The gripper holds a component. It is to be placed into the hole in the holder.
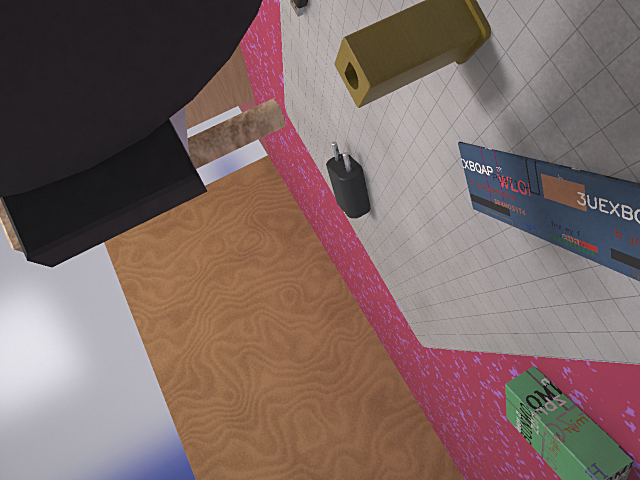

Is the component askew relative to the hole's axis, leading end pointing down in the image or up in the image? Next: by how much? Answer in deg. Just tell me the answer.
0 degrees

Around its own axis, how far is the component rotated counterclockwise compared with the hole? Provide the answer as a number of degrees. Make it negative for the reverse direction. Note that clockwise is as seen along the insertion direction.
9

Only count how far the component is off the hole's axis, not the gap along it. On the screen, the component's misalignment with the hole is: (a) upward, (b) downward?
(b) downward

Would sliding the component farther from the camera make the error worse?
No

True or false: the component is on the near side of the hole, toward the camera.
True
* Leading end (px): (278, 111)
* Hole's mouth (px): (350, 74)
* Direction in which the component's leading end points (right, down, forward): [0.87, -0.46, 0.15]
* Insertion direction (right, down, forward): [0.87, -0.46, 0.15]
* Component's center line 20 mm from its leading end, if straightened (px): (226, 136)
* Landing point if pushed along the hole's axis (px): (354, 76)
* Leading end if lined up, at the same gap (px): (276, 110)
